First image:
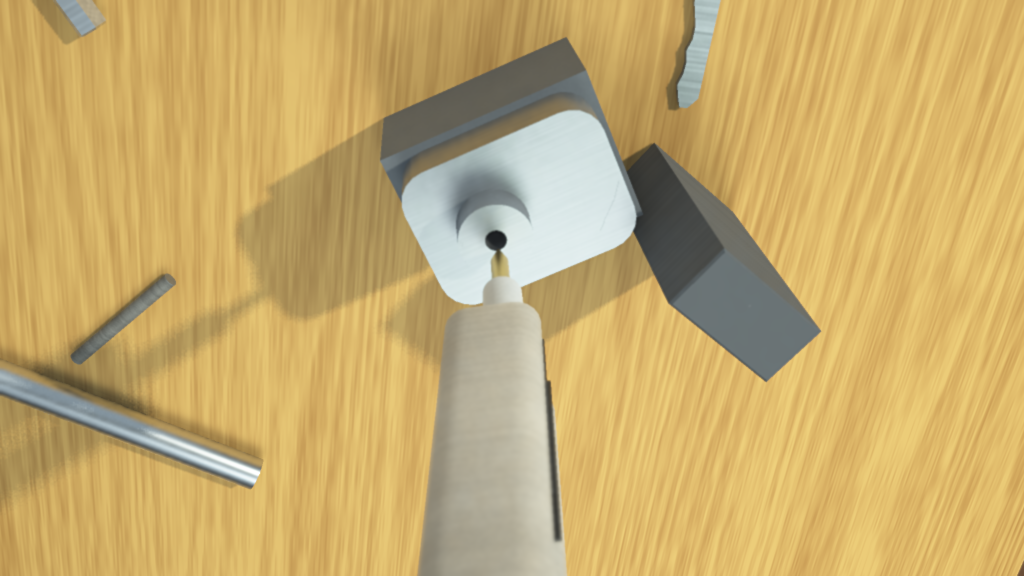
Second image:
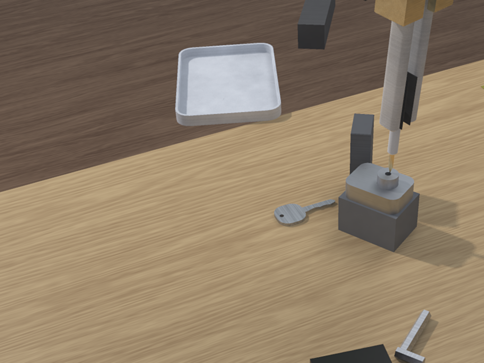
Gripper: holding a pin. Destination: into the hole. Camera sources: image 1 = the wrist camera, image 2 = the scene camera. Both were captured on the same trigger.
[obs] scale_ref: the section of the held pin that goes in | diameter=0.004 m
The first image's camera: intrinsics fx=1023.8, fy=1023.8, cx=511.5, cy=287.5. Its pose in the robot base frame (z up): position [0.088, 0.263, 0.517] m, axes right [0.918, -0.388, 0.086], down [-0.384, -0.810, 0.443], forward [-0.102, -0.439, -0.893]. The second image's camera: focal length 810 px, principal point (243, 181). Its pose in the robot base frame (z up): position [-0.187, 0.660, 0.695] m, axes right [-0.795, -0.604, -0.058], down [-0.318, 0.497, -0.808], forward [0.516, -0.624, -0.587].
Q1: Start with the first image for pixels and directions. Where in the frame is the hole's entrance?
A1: (496, 240)
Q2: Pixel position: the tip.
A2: (498, 249)
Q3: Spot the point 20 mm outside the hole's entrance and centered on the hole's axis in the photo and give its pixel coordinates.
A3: (502, 278)
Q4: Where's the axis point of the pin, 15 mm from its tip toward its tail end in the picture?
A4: (500, 280)
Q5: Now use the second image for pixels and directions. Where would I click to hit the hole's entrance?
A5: (388, 173)
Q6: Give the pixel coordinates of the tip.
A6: (390, 172)
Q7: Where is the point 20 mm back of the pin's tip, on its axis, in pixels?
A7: (392, 152)
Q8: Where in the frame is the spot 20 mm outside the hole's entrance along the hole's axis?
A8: (389, 153)
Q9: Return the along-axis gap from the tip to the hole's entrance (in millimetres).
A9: 0
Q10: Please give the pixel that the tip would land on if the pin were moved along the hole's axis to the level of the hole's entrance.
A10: (389, 172)
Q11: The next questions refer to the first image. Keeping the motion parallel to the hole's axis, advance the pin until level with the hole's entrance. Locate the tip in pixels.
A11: (498, 249)
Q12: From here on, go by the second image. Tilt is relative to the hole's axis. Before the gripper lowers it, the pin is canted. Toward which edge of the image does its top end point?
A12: Right
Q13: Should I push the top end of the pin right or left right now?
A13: Left
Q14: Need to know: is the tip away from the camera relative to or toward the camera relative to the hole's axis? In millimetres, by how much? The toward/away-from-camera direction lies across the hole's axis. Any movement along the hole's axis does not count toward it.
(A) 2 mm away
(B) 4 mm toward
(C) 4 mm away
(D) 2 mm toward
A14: A
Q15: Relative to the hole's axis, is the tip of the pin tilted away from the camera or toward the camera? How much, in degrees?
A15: 0 degrees
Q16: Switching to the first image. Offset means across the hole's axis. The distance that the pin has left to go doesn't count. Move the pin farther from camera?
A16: No
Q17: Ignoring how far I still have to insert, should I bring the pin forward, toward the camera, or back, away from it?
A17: I should bring it forward.
